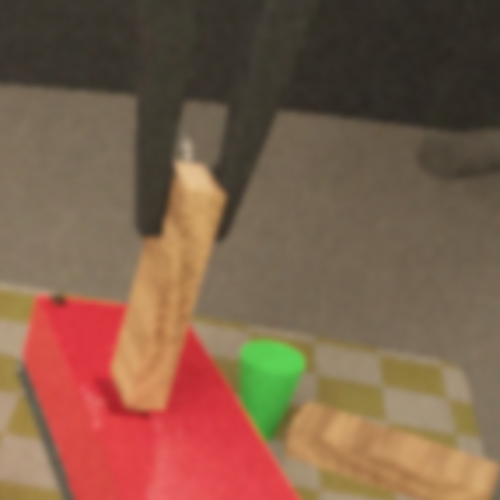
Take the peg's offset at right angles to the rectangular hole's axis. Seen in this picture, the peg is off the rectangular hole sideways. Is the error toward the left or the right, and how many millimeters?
Toward the right, 3.3 mm
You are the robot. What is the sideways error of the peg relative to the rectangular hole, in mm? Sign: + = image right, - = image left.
+3.3 mm
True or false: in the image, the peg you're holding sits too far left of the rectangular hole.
False
